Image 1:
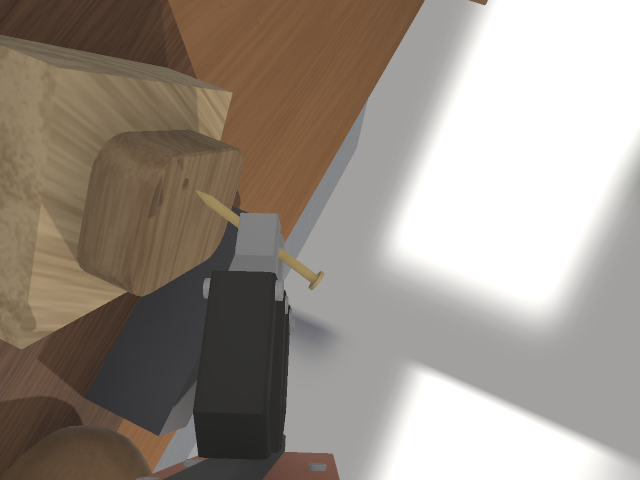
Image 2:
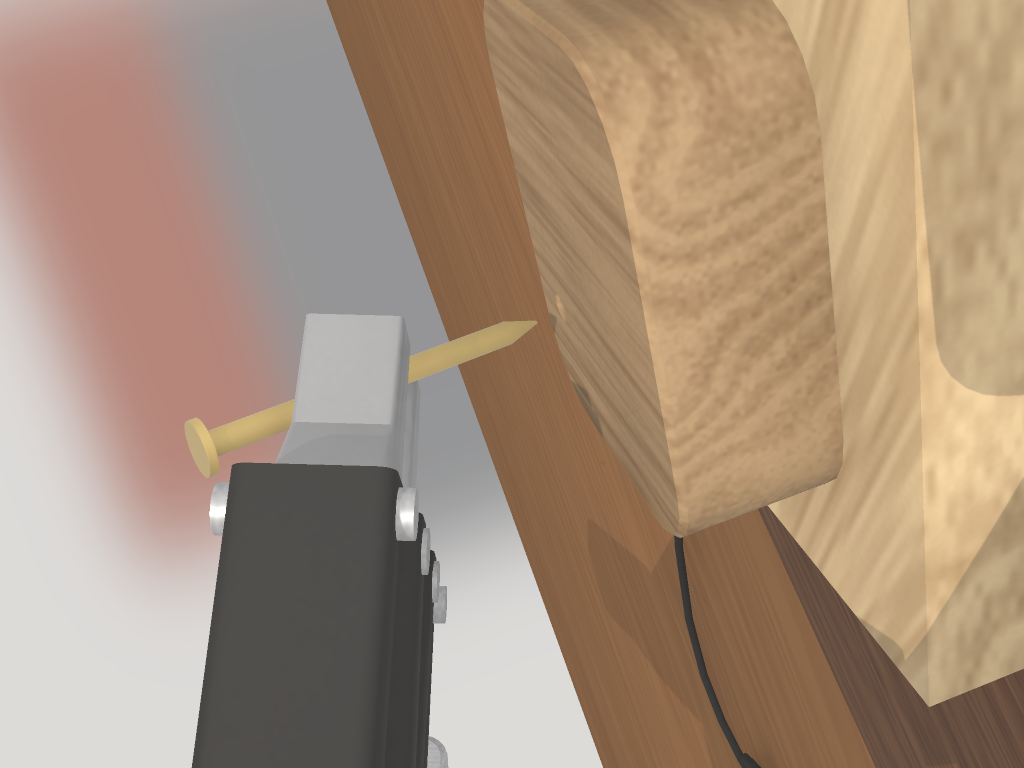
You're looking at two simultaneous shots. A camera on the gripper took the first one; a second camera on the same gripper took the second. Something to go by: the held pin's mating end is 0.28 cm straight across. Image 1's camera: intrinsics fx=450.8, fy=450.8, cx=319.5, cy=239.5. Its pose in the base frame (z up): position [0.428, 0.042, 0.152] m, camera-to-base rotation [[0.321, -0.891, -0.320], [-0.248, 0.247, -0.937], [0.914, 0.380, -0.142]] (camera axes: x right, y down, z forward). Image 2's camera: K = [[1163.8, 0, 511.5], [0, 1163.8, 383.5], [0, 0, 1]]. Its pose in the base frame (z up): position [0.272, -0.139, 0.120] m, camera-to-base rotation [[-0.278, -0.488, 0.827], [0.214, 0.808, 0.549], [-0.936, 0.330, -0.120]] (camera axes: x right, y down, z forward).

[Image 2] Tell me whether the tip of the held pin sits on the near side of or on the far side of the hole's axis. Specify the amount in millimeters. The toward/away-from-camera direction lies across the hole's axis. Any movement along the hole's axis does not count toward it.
near side, 0.2 mm
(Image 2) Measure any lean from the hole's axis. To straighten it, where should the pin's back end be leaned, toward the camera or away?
It should be leaned away from the camera.
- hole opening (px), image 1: (186, 183)
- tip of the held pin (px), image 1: (195, 190)
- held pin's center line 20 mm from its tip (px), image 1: (254, 234)
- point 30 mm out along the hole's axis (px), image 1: (284, 224)
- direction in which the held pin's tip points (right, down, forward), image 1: [-0.79, -0.60, -0.13]
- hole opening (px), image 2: (561, 307)
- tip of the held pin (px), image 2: (536, 322)
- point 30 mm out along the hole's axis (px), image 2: (320, 390)
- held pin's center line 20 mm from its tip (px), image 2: (390, 376)
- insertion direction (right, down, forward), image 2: [0.94, -0.33, 0.12]
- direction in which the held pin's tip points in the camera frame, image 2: [0.82, -0.33, 0.47]
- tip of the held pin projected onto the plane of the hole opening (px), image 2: (563, 312)
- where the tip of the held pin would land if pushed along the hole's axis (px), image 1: (185, 185)
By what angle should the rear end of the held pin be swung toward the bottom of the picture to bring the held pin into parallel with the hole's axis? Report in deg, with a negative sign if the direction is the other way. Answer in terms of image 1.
-14.7
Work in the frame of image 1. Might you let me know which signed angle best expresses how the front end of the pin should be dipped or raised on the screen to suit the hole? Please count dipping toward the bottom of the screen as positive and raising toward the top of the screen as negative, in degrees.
+14.7°
